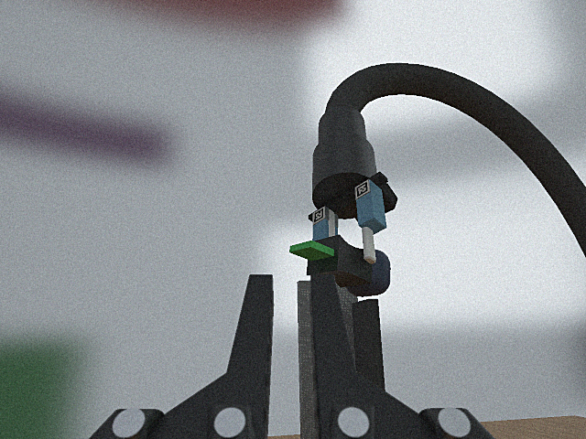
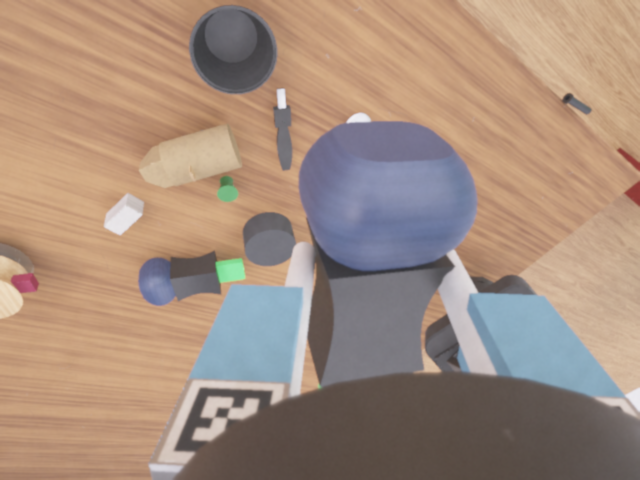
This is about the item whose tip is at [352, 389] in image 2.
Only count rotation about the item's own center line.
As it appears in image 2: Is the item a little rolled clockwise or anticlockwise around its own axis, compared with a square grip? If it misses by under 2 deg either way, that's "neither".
Anticlockwise
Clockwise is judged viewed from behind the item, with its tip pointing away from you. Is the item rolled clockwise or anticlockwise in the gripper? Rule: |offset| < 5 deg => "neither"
Anticlockwise
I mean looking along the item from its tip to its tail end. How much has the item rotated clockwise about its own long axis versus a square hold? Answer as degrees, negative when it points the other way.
16
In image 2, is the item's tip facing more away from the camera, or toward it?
Away
